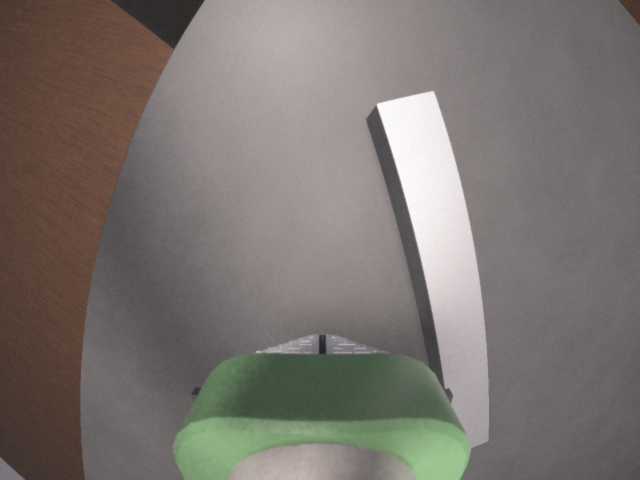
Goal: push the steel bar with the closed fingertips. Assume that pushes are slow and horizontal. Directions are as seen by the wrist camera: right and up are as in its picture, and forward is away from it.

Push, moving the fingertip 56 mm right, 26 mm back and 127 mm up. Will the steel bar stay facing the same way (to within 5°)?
No

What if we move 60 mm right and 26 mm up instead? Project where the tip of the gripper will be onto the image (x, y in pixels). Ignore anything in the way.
(441, 293)

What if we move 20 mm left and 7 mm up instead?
(282, 332)

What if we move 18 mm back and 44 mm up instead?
(322, 261)

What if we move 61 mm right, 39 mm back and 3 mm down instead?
(471, 375)

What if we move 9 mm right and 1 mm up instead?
(340, 344)
